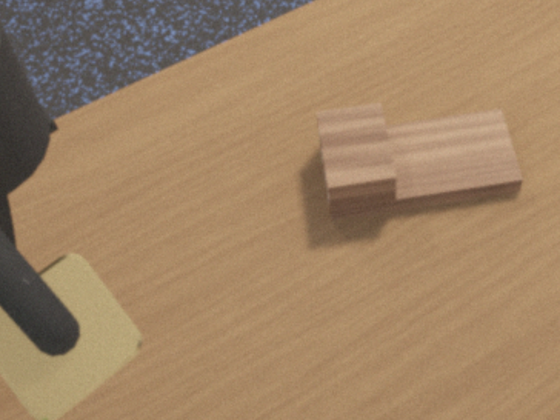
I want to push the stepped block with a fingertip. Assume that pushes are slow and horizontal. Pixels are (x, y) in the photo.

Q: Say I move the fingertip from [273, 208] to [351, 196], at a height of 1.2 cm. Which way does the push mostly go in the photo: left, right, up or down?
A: right

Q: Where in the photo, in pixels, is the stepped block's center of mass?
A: [395, 160]

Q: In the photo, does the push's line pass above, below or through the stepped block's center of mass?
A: Below it

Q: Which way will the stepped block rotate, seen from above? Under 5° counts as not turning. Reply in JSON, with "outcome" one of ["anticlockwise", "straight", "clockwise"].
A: {"outcome": "anticlockwise"}
